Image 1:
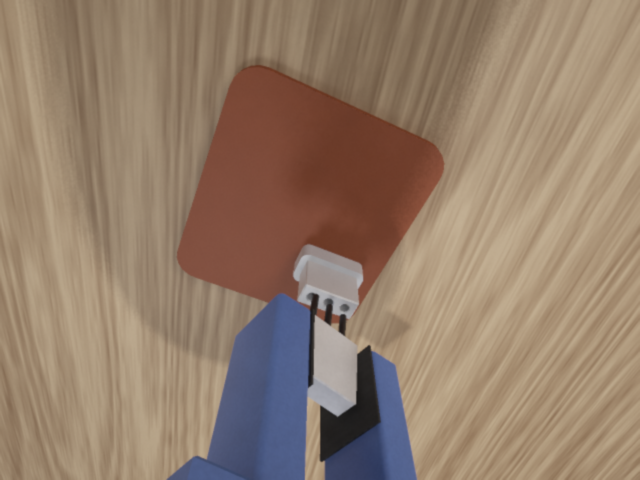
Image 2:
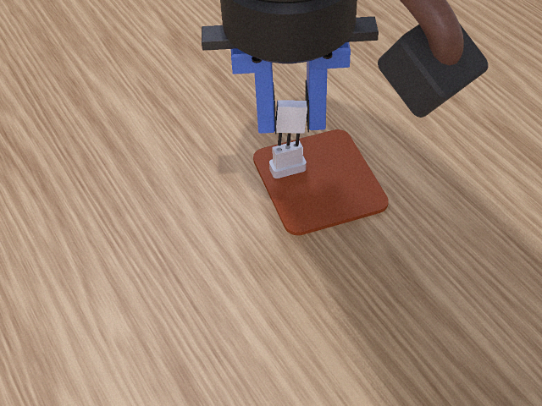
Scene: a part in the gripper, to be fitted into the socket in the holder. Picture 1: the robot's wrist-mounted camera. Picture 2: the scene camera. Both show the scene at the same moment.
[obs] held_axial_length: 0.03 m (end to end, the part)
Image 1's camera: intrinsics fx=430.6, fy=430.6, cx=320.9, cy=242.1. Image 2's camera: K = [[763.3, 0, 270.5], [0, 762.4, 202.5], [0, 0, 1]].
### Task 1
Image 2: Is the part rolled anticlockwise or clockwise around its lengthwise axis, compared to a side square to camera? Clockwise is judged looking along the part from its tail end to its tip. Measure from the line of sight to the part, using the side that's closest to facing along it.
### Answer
anticlockwise
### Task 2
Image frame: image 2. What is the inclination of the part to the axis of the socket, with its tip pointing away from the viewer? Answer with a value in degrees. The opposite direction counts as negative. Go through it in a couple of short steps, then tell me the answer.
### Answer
Tip at (288, 144)
30 mm back along its center line: (292, 104)
If it were straight, that would be at (288, 105)
The difference has a component of 1.1 px away from the viewer
At about 1.21 px/mm, that's 1.1 / 1.21 = 0.9 mm
Its tail end leans asin(0.9 / 30) = 2° that way, so its tip points toward the viewer
Answer: -2
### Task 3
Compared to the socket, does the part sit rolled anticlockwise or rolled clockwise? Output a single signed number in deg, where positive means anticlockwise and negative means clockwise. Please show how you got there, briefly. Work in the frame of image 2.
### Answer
Across its tip, its midline runs from (277, 144) to (298, 144)
Matched to the socket, that would run from (278, 146) to (297, 142)
So it's rolled about 16° clockwise
Answer: -16
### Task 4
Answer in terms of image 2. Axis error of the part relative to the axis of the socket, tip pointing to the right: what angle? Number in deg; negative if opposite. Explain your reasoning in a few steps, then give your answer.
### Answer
Tip at (288, 144)
30 mm back along its center line: (292, 104)
If it were straight, that would be at (288, 105)
The difference has a component of 4.3 px to the right
At about 1.83 px/mm, that's 4.3 / 1.83 = 2.3 mm
Its tail end leans asin(2.3 / 30) = 4° that way, so its tip points to the left
Answer: -4
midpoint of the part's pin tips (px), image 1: (329, 306)
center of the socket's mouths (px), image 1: (328, 303)
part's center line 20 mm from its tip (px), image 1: (323, 358)
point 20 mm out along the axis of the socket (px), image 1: (328, 355)
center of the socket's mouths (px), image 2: (287, 146)
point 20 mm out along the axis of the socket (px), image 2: (287, 121)
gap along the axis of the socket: 2.5 mm
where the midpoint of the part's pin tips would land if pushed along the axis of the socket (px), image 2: (288, 147)
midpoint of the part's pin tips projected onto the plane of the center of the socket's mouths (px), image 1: (329, 300)
